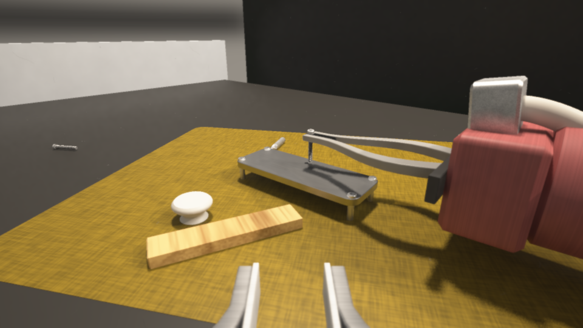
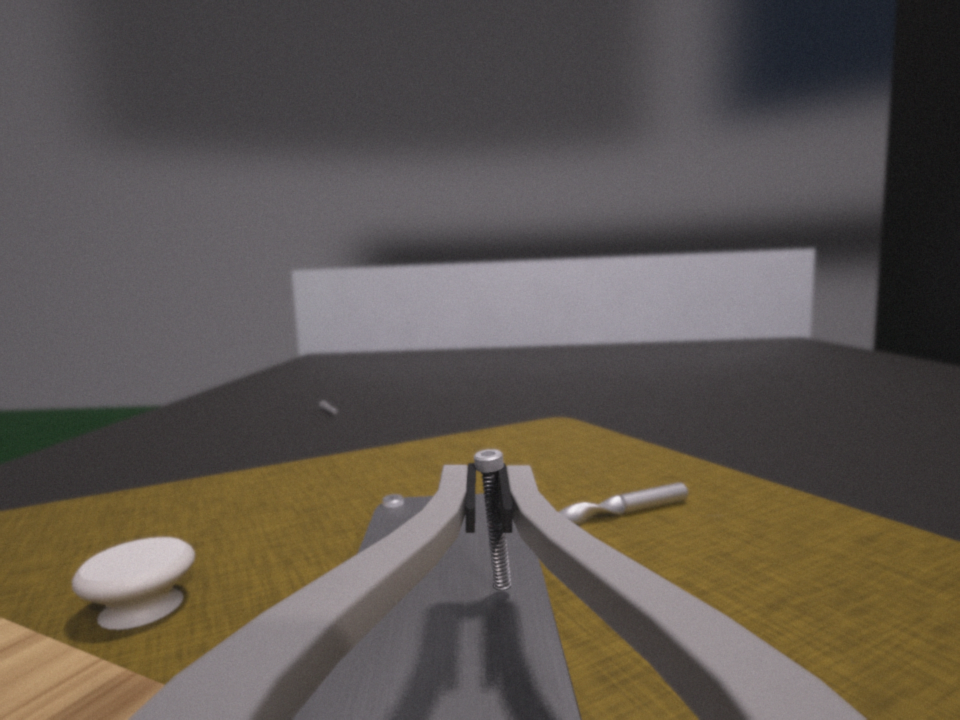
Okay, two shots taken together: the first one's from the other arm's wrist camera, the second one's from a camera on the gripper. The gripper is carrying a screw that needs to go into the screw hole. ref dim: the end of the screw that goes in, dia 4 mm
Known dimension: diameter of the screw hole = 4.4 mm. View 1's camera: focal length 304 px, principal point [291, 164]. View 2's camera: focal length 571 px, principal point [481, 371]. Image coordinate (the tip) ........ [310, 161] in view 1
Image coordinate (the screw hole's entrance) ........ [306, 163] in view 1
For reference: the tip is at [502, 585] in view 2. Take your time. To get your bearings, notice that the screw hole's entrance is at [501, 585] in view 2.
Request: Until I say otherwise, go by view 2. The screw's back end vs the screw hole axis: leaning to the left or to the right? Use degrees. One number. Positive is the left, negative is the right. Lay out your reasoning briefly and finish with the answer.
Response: Tip at [502, 585]
30 mm back along its center line: [488, 459]
If it were straight, that would be at [497, 456]
The difference has a component of 9.4 px to the left
At about 4.63 px/mm, that's 9.4 / 4.63 = 2.0 mm
Its back end leans asin(2.0 / 30) = 4° that way, so its tip points to the right
So: 4
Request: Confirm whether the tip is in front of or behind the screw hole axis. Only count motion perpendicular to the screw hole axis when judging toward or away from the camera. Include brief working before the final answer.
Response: View 2: tip at [502, 585], screw hole at [501, 585]
View 1: tip at [310, 161], screw hole at [306, 163]
Let g be the gap along the axis, d the offset away from view 2's camera, and s the offset to the right in view 2
s ≈ 0.2 mm
In view 2 it looks 0.1 mm out along the axis: 0.87 g + 0.49 d = 0.1
In view 1 it looks 3.3 mm across the axis (right is positive): -0.79 d + 0.61 s = 3.3
Solving: g = 2.4 mm, d = -4.0 mm
So: In front
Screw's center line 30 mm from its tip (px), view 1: [310, 131]
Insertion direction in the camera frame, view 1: [0.00, 0.92, 0.39]
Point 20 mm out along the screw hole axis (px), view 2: [498, 503]
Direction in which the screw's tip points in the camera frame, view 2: [0.11, 0.97, 0.19]
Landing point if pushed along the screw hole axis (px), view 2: [502, 594]
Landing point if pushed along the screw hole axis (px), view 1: [310, 164]
